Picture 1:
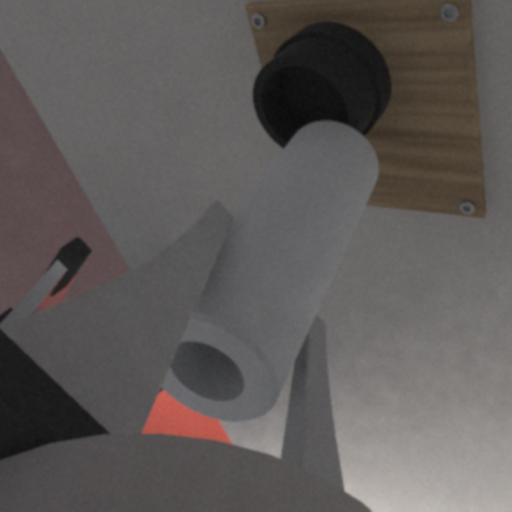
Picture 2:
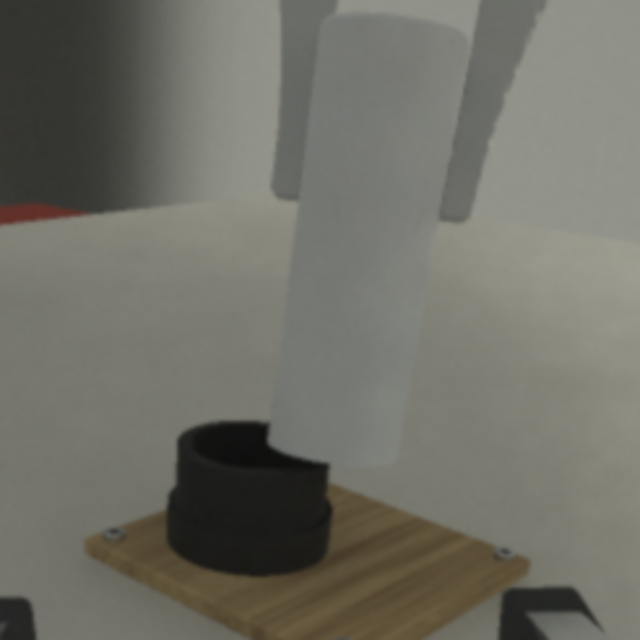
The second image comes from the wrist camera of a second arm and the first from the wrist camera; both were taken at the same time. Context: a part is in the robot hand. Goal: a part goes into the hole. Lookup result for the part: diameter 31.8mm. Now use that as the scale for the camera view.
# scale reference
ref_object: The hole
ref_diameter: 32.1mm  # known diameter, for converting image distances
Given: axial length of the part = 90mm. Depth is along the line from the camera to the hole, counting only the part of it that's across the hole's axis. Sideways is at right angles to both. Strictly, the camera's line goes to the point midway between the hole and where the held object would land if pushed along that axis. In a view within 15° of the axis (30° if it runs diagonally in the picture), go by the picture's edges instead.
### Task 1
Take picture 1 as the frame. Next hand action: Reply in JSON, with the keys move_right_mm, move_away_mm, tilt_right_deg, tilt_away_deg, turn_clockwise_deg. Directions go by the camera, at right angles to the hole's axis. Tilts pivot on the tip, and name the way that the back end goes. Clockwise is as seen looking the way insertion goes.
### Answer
{"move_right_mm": -18.8, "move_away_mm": -6.9, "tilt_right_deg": -3, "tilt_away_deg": 8, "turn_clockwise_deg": 0}
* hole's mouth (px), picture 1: [303, 110]
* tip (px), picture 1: [332, 163]
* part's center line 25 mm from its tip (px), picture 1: [308, 203]
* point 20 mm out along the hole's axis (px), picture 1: [274, 140]
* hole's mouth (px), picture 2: [254, 445]
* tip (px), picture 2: [332, 449]
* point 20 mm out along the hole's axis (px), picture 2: [259, 366]
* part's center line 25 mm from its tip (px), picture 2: [348, 344]
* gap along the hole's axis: 2.5 mm
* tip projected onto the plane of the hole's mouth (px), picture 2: [331, 459]
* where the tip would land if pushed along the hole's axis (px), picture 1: [335, 159]
